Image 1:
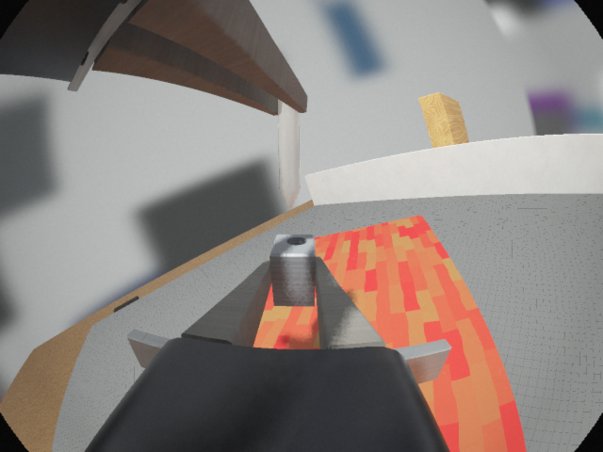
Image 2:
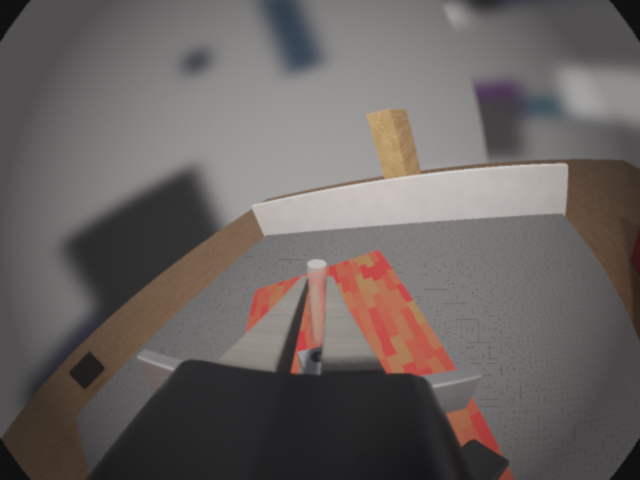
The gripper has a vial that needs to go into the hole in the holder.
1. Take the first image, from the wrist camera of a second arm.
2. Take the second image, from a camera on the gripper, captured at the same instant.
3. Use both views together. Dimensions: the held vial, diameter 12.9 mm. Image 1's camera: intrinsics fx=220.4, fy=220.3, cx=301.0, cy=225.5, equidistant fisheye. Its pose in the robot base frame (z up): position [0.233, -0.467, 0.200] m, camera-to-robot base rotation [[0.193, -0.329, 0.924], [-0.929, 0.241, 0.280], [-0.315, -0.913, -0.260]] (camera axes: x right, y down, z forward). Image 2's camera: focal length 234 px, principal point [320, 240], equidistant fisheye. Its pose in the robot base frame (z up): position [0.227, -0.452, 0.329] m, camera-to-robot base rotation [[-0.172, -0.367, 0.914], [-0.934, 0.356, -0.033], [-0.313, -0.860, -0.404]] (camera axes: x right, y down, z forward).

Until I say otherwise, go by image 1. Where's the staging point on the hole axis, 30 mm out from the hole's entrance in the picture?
[296, 199]
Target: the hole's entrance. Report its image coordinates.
[296, 240]
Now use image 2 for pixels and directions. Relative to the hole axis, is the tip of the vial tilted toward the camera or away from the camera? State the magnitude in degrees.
0 degrees
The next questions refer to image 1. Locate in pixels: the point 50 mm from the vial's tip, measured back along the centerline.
[288, 126]
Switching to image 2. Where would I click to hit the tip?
[317, 346]
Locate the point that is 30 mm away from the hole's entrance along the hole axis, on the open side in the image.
[317, 335]
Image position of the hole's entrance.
[318, 356]
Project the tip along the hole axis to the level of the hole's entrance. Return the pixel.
[318, 365]
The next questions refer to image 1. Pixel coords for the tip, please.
[290, 207]
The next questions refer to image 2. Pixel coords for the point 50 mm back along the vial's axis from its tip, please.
[317, 300]
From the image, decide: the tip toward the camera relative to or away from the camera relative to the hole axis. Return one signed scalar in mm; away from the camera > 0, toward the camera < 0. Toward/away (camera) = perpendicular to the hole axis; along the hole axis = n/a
-10.6
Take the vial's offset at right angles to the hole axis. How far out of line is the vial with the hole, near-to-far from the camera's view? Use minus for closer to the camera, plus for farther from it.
-10.6 mm
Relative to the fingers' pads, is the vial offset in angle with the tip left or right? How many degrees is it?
0 degrees
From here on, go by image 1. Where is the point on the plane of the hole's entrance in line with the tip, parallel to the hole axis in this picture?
[291, 246]
